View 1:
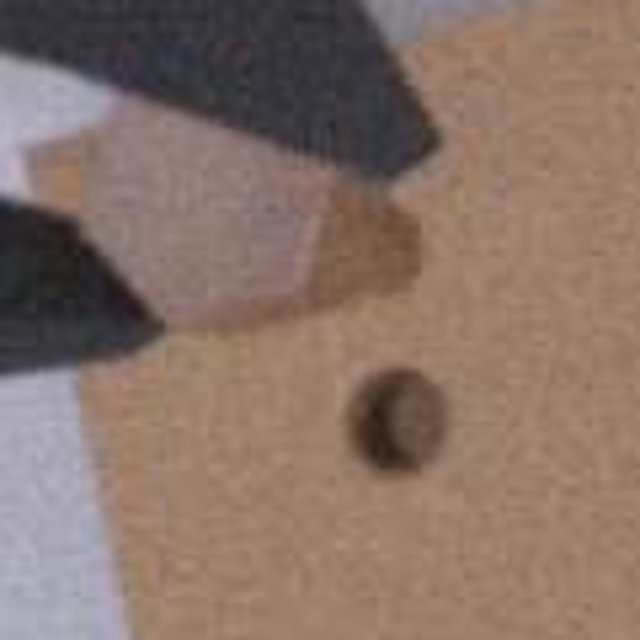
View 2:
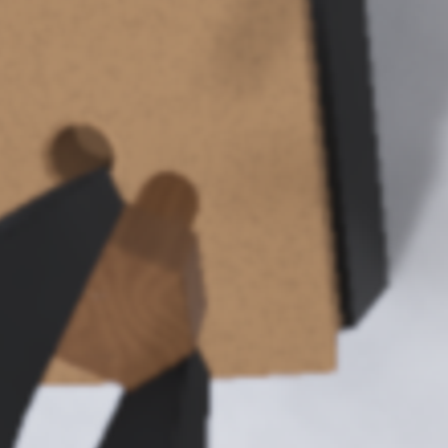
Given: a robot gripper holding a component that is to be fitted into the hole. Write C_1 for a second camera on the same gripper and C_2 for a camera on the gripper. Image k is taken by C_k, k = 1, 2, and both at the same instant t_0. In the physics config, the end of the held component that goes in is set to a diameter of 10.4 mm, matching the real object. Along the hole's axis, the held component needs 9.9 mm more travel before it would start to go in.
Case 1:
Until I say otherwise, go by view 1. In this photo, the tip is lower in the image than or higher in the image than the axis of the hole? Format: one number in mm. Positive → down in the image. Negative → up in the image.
-17.6

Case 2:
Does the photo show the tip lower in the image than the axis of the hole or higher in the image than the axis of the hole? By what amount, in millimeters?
17.6 mm higher
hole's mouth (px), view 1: [391, 418]
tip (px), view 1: [377, 250]
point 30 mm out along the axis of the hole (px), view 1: [295, 419]
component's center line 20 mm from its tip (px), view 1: [313, 228]
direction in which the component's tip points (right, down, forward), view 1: [0.17, 0.02, 0.99]
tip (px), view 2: [169, 200]
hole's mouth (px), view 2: [80, 158]
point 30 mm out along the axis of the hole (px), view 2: [35, 216]
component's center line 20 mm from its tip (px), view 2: [148, 245]
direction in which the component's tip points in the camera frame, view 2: [0.01, -0.24, 0.97]
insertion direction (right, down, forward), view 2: [0.01, -0.24, 0.97]
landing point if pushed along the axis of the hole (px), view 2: [177, 182]
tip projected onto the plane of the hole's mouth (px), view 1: [404, 259]
